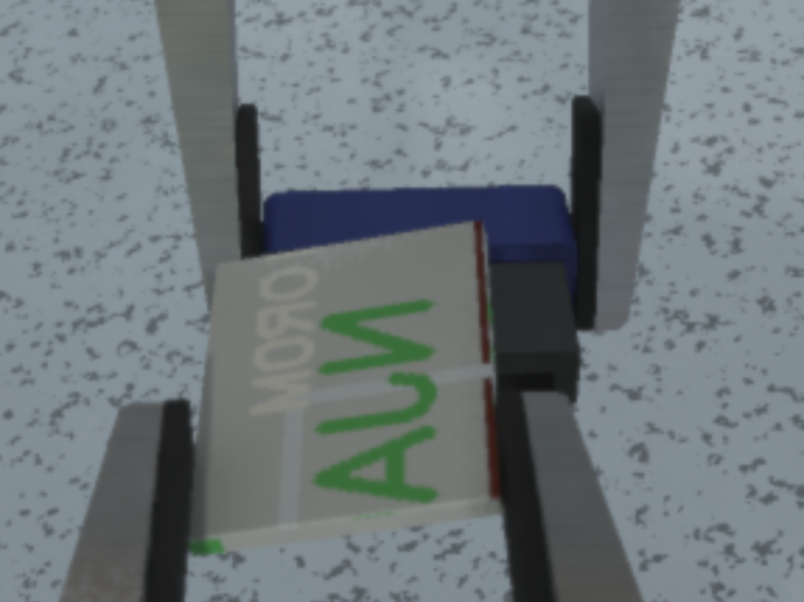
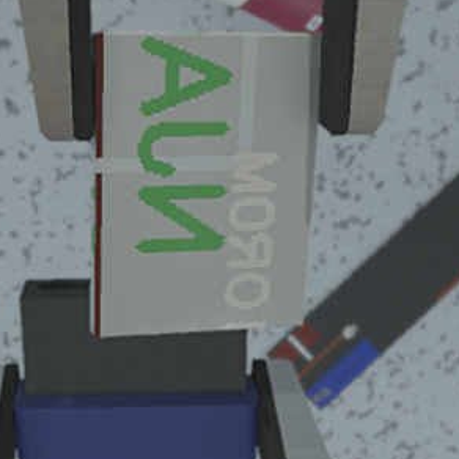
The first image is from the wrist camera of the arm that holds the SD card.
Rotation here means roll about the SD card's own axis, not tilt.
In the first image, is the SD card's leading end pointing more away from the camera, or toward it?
Away

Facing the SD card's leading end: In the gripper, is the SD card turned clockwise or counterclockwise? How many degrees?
Clockwise, 12°
